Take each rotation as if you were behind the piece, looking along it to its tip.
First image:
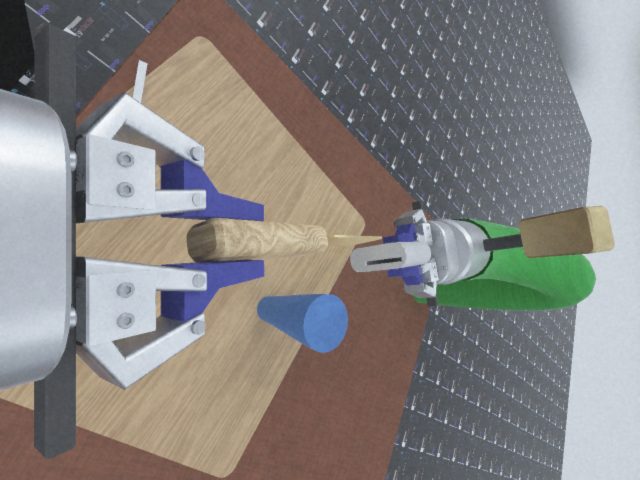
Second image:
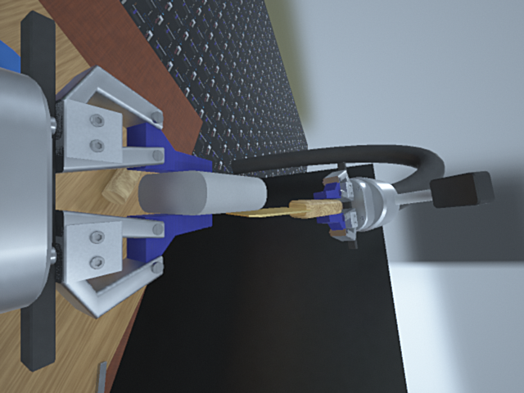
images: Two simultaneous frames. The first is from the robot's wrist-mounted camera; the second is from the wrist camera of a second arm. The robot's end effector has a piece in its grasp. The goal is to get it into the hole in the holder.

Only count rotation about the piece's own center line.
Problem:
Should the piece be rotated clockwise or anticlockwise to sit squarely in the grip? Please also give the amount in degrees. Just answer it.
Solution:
Clockwise, 11°
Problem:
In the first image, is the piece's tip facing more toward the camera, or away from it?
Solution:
Away
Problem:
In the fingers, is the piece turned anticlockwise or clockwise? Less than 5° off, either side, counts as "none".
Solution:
Anticlockwise
